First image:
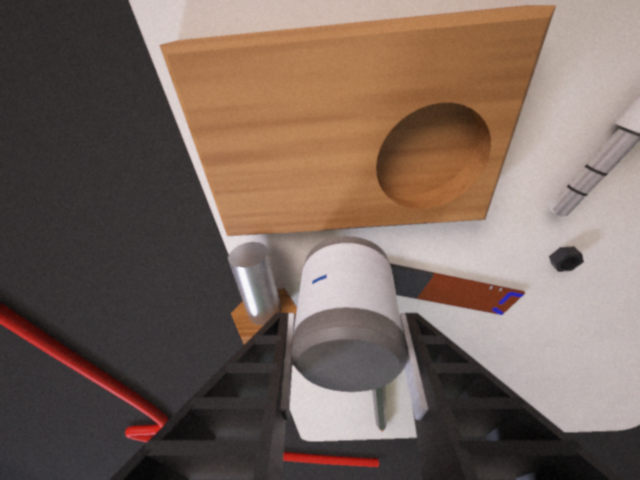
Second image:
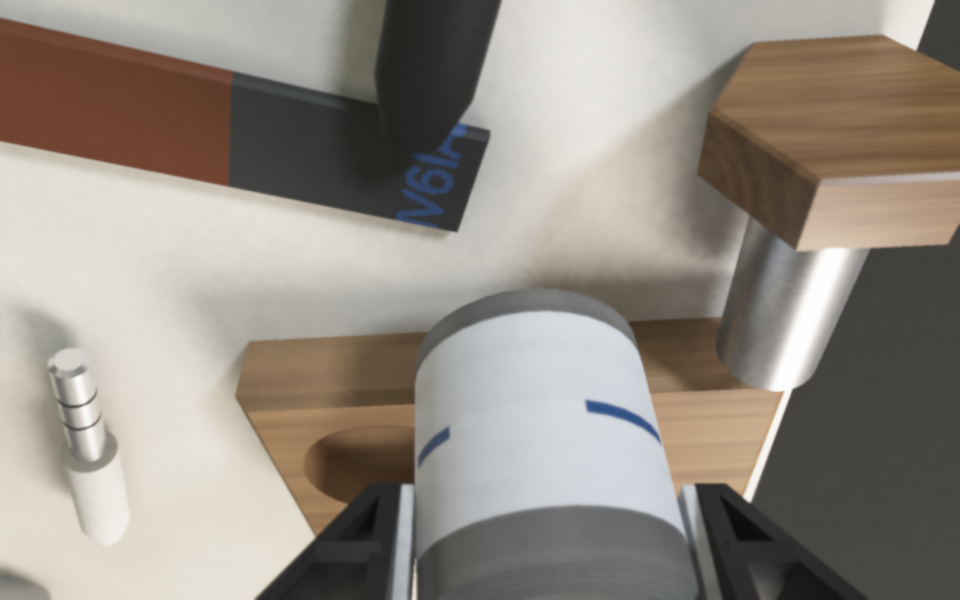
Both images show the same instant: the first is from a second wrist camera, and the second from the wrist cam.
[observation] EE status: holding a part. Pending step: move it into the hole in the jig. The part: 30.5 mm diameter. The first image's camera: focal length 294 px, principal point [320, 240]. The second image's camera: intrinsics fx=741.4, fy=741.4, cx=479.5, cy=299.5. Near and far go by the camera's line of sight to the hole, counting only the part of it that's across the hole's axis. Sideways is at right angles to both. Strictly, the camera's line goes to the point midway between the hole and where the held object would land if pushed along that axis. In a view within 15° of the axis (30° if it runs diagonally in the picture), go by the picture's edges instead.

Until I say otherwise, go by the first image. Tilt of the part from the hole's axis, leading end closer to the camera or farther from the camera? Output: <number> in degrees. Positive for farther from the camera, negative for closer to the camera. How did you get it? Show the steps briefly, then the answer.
Leading end at [346, 266]
30 mm back along its center line: [347, 340]
If it were straight, that would be at [354, 340]
The difference has a component of 1.6 px closer to the camera
At about 2.16 px/mm, that's 1.6 / 2.16 = 0.7 mm
Its back end leans asin(0.7 / 30) = 1° that way, so its leading end points farther from the camera
Final answer: 1
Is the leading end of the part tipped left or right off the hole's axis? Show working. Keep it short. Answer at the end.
Leading end at [346, 266]
30 mm back along its center line: [347, 340]
If it were straight, that would be at [354, 340]
The difference has a component of 5.8 px left
At about 3.49 px/mm, that's 5.8 / 3.49 = 1.7 mm
Its back end leans asin(1.7 / 30) = 3° that way, so its leading end points right
Final answer: right
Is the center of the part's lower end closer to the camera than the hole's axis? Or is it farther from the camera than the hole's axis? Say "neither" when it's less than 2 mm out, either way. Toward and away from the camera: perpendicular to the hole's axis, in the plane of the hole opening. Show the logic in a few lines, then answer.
The first image: leading end at [346, 266], hole at [432, 162]
The second image: leading end at [524, 351], hole at [391, 472]
Let g be the gap along the axis, d the offset away from the first image's camera, and s the offset to the right in the first image
s ≈ -34.5 mm
In the first image it looks 12.9 mm out along the axis: 0.51 g + 0.8 d + 0.31 s = 12.9
In the second image it looks -17.5 mm out along the axis: 0.88 g - 0.42 d + 0.23 s = -17.5
Solving: g = 2.5 mm, d = 27.9 mm
Final answer: farther
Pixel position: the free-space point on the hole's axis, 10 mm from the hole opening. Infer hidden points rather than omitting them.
[443, 178]
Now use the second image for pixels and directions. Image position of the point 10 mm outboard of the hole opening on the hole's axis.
[386, 524]
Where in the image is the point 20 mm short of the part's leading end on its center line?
[540, 481]
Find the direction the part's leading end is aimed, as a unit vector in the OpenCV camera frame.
[-0.06, -0.75, 0.66]
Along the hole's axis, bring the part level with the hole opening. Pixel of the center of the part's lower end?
[523, 338]
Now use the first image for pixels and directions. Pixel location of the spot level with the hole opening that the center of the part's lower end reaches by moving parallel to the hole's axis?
[346, 261]
